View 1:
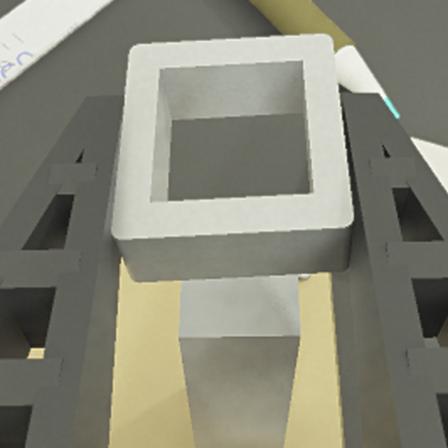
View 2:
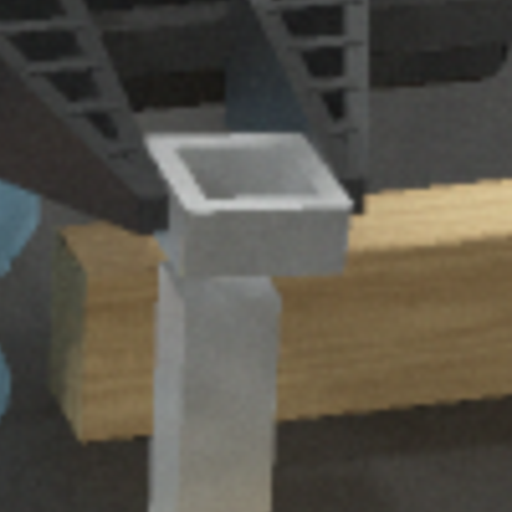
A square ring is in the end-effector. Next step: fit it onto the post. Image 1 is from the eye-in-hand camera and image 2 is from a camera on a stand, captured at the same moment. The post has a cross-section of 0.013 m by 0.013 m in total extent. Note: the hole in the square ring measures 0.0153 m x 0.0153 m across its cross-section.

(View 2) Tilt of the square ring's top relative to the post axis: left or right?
right
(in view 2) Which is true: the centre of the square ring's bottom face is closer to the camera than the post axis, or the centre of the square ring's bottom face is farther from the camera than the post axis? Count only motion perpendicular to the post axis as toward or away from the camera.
closer
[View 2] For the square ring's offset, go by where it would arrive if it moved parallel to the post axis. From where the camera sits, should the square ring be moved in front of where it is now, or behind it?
behind
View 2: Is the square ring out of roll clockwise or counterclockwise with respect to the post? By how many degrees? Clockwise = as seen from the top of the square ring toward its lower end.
counterclockwise, 1 degree
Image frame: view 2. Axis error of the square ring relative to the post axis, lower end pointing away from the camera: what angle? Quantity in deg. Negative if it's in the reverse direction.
-1
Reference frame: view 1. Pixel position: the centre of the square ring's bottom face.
(238, 176)
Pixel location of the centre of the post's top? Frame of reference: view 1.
(239, 275)
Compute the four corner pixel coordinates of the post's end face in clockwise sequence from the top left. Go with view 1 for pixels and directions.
(184, 220), (294, 219), (300, 335), (178, 337)
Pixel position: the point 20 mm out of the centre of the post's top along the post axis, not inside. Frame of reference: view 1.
(239, 186)
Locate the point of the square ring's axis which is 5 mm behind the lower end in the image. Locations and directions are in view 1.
(235, 152)
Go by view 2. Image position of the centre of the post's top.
(219, 279)
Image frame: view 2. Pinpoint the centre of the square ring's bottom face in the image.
(237, 239)
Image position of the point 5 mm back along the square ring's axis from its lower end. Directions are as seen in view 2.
(241, 205)
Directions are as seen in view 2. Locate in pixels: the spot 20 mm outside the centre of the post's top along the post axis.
(225, 145)
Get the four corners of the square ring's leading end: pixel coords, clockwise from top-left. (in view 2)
(132, 203), (293, 199), (346, 275), (180, 280)
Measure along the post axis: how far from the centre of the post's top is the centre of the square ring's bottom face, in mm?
9.5 mm
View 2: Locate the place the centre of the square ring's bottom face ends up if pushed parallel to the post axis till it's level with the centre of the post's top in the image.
(234, 302)
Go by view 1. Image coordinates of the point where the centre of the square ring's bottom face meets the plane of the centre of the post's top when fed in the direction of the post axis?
(238, 217)
